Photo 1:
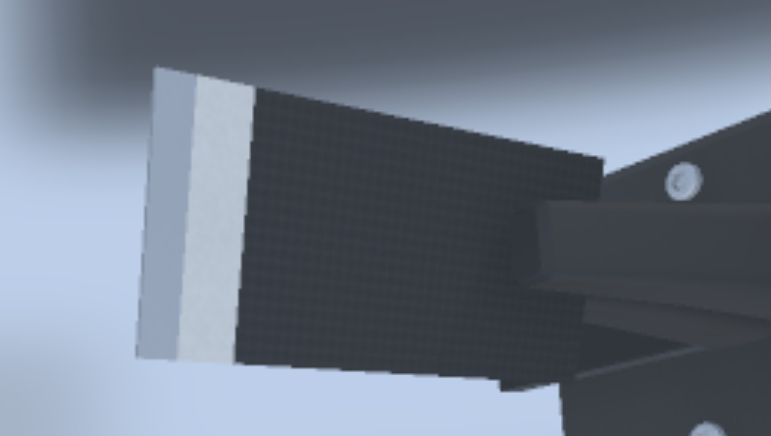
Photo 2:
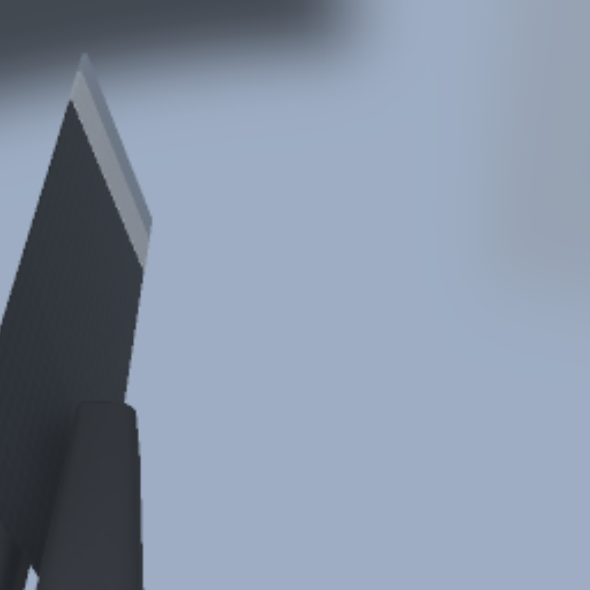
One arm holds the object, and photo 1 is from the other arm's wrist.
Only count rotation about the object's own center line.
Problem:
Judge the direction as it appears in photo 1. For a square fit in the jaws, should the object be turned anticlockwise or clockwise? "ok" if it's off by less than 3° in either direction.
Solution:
anticlockwise
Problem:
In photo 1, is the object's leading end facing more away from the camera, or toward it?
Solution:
toward
